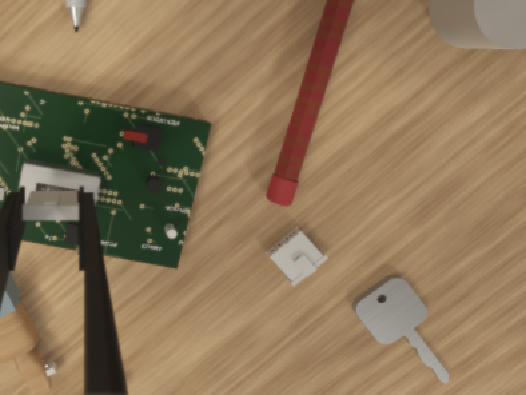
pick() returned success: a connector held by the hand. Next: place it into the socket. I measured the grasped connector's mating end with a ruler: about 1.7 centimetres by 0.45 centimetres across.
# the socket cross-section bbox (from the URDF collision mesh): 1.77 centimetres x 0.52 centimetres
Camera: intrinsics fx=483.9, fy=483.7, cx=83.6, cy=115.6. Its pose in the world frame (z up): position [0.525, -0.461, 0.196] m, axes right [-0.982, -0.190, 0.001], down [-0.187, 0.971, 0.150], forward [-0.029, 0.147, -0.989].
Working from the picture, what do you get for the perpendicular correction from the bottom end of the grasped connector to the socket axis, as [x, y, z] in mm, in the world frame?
[-1.3, 2.0, 0.0]
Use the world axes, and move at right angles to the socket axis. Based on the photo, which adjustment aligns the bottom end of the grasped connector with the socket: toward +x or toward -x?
-x
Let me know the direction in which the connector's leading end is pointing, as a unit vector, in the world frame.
[0.00, 0.00, -1.00]
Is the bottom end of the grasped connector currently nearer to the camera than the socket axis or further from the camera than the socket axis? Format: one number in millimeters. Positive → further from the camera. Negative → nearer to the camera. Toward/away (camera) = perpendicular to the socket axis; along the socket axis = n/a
-2.0
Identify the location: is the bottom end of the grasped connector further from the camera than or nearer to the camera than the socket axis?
Nearer
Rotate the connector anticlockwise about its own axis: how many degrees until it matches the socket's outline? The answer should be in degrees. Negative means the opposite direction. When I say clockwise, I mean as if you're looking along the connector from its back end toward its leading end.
-10.9
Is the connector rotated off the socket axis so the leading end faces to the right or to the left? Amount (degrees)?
Left, 0.2°
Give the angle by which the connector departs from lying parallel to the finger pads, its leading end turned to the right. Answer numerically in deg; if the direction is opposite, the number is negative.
-0.2
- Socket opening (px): (58, 192)
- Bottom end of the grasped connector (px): (53, 196)
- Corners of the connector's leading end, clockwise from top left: (30, 190), (77, 190), (77, 202), (30, 202)
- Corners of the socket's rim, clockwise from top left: (36, 182), (81, 190), (79, 203), (34, 195)
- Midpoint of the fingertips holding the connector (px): (52, 204)
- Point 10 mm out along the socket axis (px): (56, 201)
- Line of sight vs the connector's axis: 18.4°
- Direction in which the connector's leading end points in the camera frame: [0.00, -0.15, 0.99]
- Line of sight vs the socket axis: 17.9°
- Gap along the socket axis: 11.1 mm
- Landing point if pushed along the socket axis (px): (55, 187)
